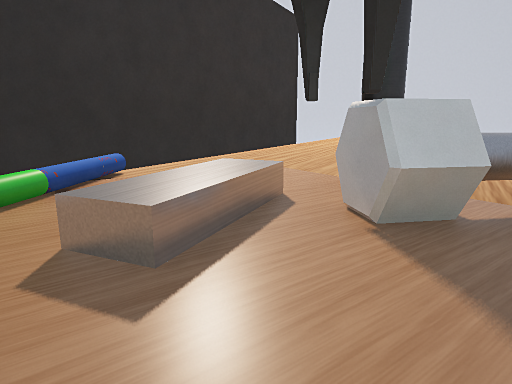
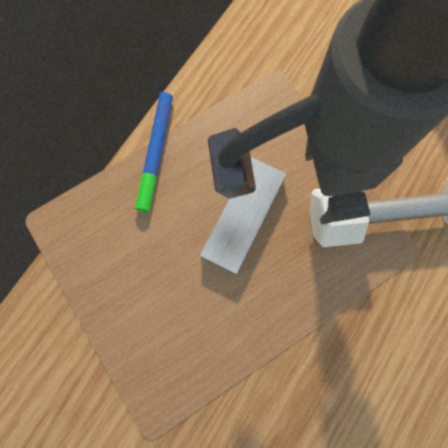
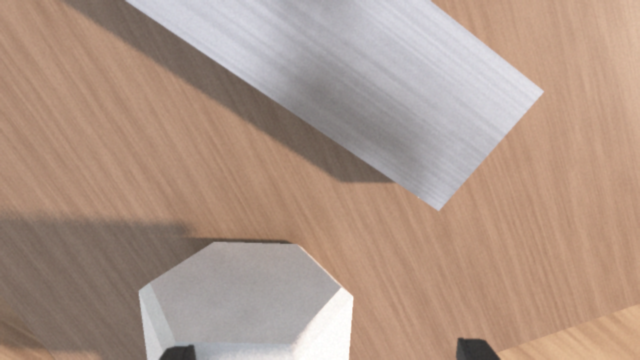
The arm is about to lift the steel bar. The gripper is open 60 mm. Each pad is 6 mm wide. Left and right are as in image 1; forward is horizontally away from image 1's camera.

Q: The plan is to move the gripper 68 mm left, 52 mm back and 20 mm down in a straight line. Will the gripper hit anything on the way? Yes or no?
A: No
